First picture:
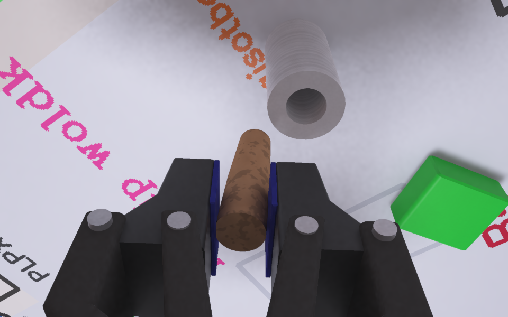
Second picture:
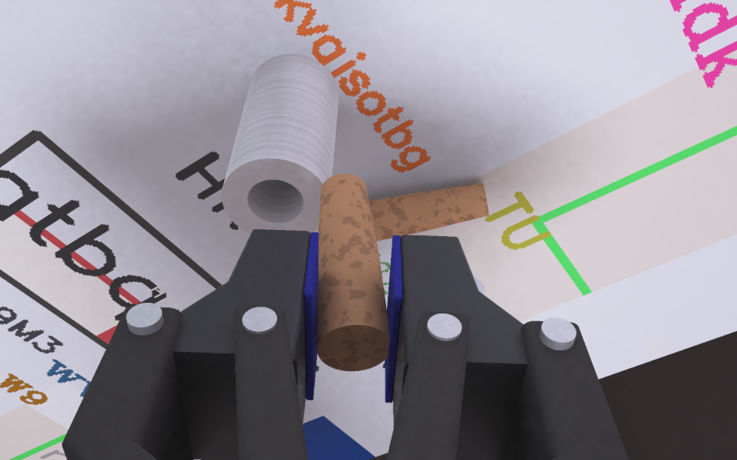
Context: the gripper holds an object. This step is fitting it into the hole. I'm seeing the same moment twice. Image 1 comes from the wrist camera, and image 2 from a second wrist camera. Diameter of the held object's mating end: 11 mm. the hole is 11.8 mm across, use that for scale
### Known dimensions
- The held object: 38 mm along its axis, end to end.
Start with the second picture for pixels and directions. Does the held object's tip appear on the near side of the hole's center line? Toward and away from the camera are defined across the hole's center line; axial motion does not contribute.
Yes
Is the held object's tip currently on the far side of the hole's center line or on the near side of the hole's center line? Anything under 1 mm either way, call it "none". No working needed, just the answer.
Near side
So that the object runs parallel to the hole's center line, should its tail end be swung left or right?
Left
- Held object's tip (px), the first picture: (255, 142)
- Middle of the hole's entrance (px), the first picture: (306, 106)
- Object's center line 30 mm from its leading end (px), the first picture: (244, 208)
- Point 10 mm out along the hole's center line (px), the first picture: (309, 124)
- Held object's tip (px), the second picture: (343, 191)
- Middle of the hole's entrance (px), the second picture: (275, 201)
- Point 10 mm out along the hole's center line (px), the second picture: (269, 233)
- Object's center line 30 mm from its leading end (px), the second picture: (351, 308)
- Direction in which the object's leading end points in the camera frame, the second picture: [-0.07, -0.68, 0.73]
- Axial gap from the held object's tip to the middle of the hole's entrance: 6.4 mm
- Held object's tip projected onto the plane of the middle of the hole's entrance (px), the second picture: (344, 171)
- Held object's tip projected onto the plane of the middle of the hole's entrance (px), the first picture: (255, 130)
